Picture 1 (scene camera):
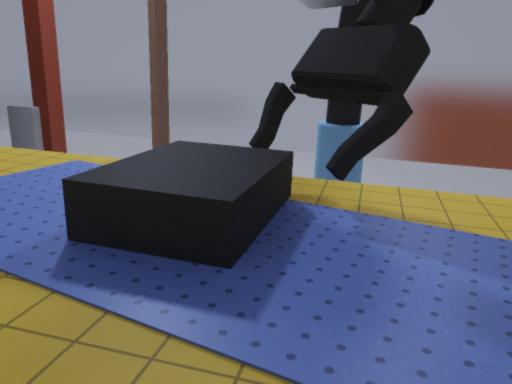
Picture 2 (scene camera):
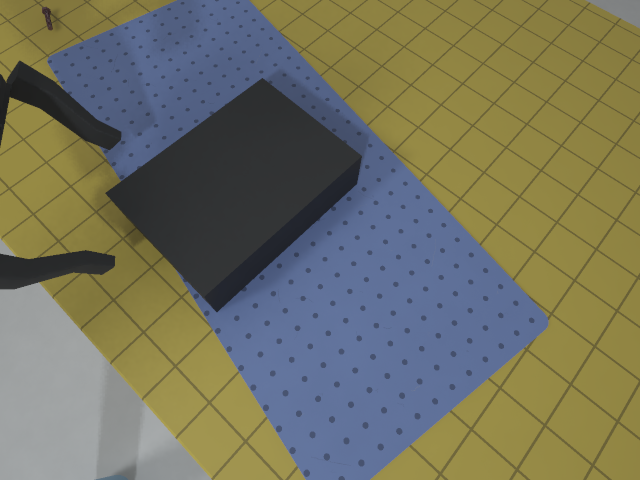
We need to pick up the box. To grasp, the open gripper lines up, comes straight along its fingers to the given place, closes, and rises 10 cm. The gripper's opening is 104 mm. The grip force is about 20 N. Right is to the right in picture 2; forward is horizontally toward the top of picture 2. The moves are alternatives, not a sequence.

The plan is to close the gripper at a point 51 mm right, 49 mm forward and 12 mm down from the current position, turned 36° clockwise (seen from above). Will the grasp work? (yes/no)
no

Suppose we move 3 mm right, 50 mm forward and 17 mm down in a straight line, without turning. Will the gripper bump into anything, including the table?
Yes.

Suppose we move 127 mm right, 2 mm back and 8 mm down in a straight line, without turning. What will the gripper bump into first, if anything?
The box

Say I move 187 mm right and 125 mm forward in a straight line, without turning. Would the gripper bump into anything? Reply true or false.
true
